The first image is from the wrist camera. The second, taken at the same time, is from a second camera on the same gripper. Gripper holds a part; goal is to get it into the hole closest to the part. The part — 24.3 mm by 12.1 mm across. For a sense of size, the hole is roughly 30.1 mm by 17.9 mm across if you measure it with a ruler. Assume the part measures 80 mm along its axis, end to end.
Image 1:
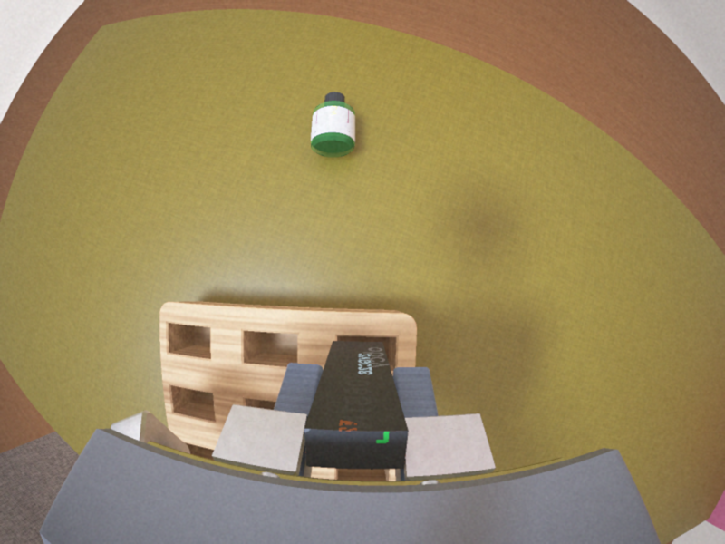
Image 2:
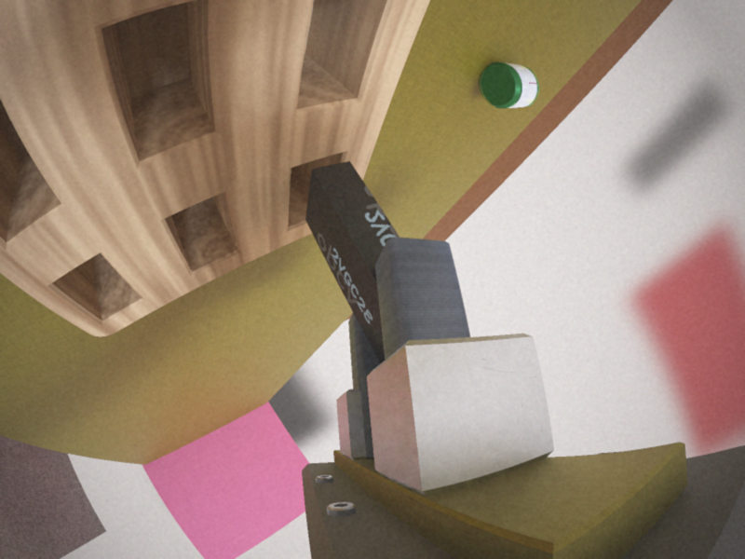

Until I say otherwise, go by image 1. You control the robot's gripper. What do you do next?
Swing the part's back end 7 degrees up in the image, pivoting on its tip. Shift the part 4.6 mm right. Then slide it straight in.
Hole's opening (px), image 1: [366, 354]
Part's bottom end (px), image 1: [357, 353]
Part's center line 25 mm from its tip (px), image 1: [357, 371]
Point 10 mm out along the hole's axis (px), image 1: [367, 358]
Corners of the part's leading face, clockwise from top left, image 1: [332, 340], [382, 341], [381, 365], [332, 363]
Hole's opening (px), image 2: [314, 193]
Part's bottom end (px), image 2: [325, 192]
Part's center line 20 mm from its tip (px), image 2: [353, 241]
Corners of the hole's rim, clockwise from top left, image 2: [292, 169], [344, 153], [330, 212], [289, 229]
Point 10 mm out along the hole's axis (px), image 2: [329, 214]
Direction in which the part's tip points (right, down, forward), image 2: [-0.47, -0.84, 0.28]
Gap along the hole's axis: 4.3 mm
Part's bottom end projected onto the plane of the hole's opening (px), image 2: [319, 183]
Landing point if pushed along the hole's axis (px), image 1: [357, 351]

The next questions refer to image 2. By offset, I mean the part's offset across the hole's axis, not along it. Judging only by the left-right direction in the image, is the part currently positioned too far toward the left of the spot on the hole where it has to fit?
No
